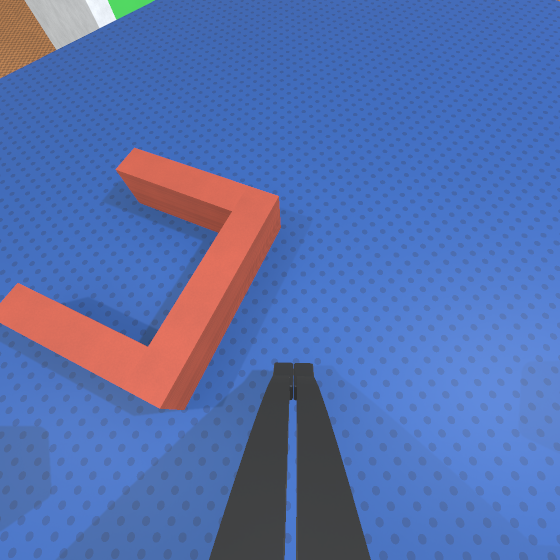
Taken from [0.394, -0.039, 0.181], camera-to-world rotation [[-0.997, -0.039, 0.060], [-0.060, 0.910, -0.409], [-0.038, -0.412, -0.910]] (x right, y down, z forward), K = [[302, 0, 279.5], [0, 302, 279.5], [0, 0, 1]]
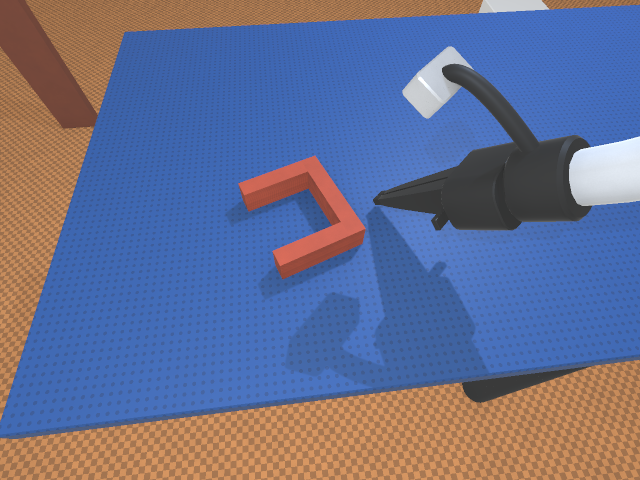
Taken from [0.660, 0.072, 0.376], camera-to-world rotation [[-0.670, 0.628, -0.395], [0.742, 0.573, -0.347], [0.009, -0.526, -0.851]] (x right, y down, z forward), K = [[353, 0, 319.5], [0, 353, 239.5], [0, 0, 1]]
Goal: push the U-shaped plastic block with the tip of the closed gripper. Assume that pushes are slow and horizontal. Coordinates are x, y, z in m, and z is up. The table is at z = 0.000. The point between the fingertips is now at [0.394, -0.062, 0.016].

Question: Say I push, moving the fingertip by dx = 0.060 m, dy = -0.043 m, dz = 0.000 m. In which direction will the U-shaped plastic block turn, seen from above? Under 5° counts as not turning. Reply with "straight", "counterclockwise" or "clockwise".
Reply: straight
